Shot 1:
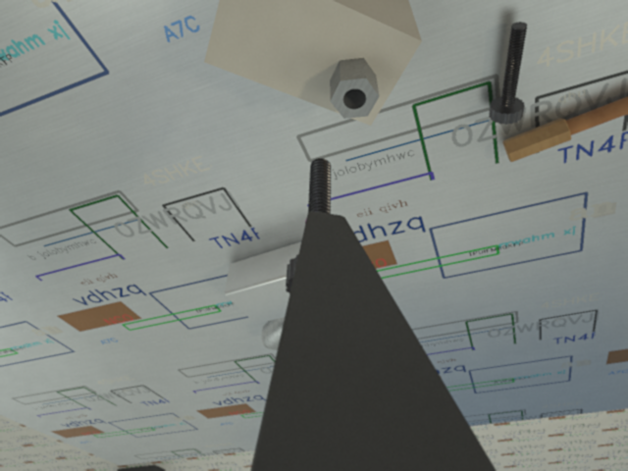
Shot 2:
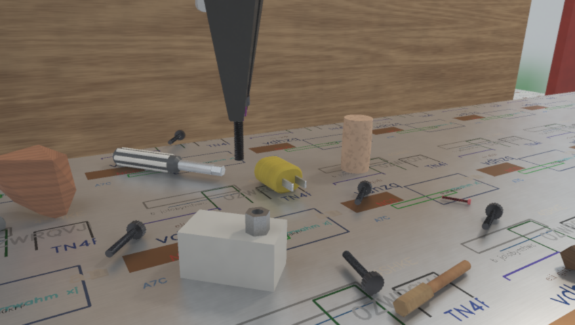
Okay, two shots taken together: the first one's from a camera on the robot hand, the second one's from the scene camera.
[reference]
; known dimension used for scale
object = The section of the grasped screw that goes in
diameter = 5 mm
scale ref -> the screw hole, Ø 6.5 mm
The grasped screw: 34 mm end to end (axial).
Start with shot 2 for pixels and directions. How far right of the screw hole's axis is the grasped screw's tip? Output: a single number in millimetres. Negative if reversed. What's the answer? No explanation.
-9.4
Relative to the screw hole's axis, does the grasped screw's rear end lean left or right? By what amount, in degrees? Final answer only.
0 degrees
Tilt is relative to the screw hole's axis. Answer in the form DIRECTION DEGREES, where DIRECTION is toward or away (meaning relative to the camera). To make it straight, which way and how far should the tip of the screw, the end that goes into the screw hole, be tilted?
toward 3
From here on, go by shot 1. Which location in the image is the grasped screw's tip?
(320, 165)
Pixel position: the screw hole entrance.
(354, 99)
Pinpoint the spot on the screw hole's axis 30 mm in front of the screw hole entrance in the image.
(360, 167)
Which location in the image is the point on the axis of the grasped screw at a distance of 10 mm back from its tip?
(319, 196)
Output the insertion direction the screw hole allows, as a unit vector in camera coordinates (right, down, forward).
[0.01, -0.74, 0.67]
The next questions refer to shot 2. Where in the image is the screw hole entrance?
(257, 211)
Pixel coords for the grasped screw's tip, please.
(239, 159)
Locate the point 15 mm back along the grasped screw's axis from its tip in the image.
(238, 132)
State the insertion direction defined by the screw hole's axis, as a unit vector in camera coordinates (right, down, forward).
[-0.02, 0.95, 0.32]
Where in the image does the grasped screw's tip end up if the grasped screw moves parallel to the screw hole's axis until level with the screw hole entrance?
(240, 212)
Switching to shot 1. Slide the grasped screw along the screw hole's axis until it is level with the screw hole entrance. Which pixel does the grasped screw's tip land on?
(321, 96)
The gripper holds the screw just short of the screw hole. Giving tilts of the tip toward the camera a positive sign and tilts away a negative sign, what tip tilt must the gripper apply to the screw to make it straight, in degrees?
-3°
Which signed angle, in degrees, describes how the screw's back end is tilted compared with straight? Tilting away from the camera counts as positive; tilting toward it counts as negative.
+3°
